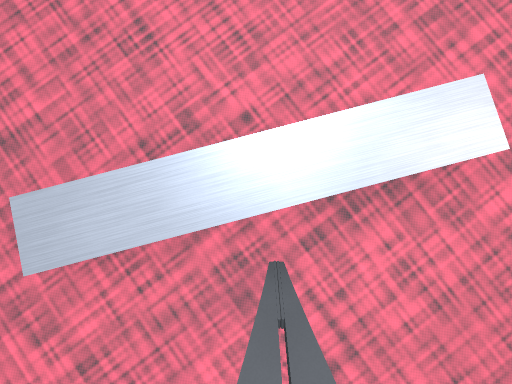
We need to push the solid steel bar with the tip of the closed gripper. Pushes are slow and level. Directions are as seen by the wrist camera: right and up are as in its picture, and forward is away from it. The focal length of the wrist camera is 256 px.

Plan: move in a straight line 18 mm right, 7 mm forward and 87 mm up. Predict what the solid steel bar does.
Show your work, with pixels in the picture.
The push goes from [276, 265] to [306, 114].
In the picture, it goes mostly up.
The center of mass is at [257, 176].
The push's line passes right of the center of mass.
Pushing up, right of the center of mass, turns it counterclockwise.
Answer: It slides, and turns counterclockwise by about 20° (seen from above).
